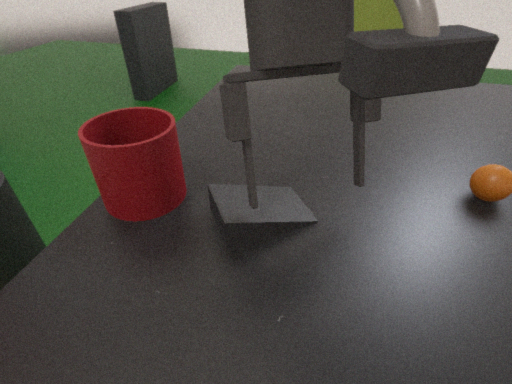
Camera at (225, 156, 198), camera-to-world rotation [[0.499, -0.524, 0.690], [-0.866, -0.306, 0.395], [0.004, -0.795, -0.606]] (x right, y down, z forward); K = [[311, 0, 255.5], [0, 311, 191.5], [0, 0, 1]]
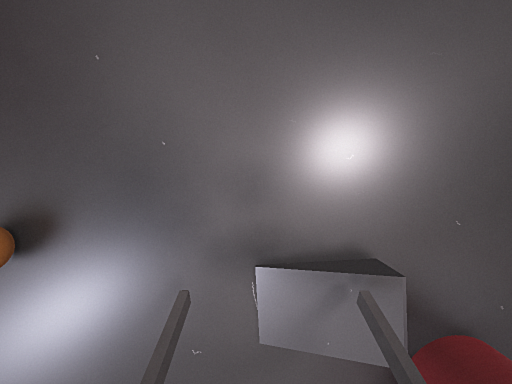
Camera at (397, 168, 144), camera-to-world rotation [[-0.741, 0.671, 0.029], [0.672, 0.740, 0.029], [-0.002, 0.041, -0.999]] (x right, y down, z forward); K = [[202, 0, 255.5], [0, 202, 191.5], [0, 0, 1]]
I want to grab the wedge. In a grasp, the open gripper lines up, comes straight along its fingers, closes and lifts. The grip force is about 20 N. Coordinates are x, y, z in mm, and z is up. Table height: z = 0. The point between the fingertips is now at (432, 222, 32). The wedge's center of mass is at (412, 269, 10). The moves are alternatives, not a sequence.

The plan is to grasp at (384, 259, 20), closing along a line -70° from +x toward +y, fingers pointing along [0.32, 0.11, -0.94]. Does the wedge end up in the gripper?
No.

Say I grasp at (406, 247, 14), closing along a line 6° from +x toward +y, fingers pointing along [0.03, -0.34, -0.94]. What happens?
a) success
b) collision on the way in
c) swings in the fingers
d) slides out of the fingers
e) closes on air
d
